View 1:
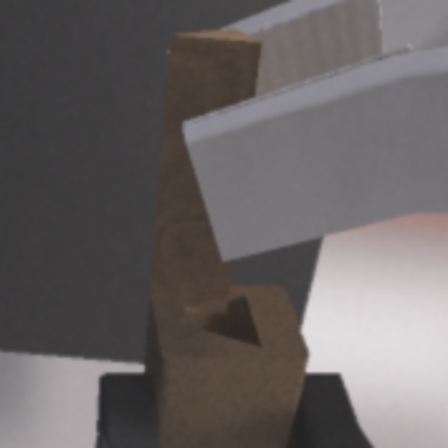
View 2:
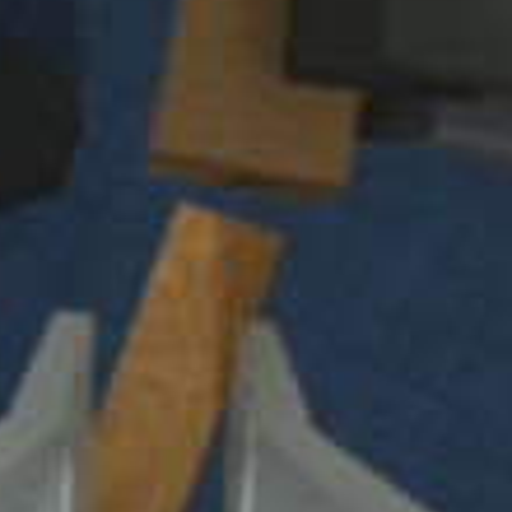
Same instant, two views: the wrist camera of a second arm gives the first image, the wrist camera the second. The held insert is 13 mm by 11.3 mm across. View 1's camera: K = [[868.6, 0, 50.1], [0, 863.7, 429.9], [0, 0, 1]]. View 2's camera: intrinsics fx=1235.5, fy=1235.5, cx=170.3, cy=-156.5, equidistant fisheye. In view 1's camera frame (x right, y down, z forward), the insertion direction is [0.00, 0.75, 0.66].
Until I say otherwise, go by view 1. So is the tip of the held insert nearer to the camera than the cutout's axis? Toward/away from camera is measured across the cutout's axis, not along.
Yes
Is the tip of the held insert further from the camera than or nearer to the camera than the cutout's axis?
Nearer
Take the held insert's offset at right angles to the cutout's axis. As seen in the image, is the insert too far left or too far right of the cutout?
Too far left
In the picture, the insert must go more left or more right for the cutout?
More right
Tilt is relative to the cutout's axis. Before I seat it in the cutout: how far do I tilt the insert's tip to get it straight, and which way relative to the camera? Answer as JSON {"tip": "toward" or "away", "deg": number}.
{"tip": "away", "deg": 9.3}
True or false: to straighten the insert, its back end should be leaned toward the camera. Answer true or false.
true
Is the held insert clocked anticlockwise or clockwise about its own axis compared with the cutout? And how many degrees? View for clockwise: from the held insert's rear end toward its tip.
Anticlockwise, 6.0°
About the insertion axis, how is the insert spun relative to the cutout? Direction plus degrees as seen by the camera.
CCW 6.0°
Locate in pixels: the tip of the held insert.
(193, 298)
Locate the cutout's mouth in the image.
(226, 320)
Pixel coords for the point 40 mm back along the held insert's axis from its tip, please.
(221, 42)
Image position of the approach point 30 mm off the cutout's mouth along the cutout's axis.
(253, 153)
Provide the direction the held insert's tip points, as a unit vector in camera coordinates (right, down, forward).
[-0.01, 0.85, 0.53]
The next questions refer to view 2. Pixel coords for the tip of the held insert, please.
(232, 222)
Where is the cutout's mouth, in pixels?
(239, 179)
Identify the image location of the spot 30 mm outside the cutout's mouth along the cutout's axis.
(190, 431)
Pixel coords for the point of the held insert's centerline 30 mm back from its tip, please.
(145, 453)
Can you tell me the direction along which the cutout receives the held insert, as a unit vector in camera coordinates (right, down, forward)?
[0.19, -0.91, 0.36]
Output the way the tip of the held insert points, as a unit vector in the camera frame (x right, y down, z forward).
[0.35, -0.87, 0.36]
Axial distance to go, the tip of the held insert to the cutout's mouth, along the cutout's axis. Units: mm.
4.7 mm
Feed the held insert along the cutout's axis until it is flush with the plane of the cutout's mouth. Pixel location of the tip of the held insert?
(240, 185)
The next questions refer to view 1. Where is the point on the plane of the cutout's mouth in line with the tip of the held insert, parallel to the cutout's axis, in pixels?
(190, 321)
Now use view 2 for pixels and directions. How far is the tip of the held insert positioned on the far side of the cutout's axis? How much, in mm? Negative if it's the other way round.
+6.3
